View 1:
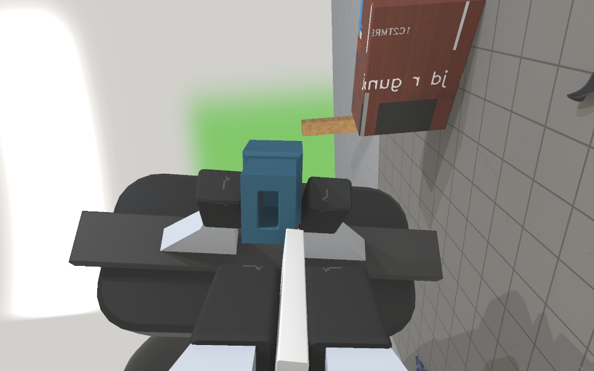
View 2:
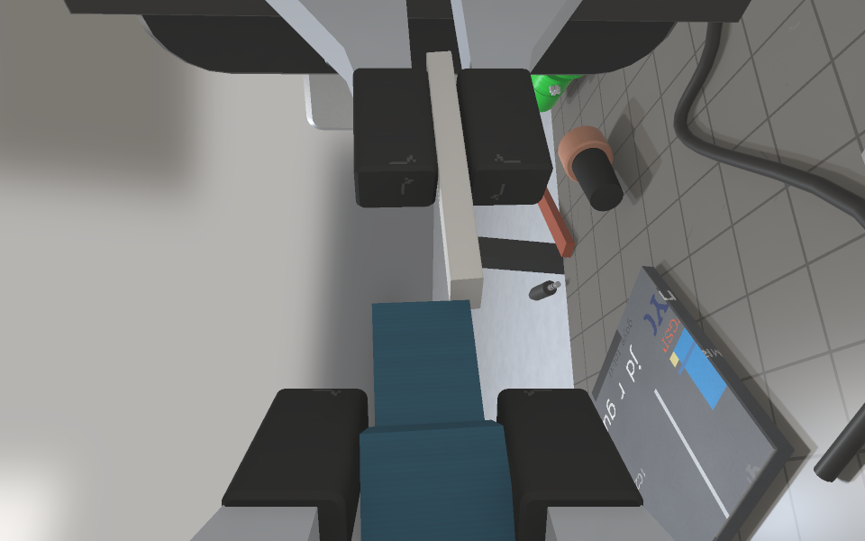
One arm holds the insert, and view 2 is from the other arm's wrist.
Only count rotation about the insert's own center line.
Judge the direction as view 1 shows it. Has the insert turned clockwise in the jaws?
Yes
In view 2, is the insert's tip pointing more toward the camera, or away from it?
Toward
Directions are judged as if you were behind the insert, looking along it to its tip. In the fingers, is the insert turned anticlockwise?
No
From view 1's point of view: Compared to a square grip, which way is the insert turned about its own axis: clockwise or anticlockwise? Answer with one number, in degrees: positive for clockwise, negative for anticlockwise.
5
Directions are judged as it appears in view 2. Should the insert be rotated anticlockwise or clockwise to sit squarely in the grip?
Clockwise
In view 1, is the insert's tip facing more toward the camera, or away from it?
Away
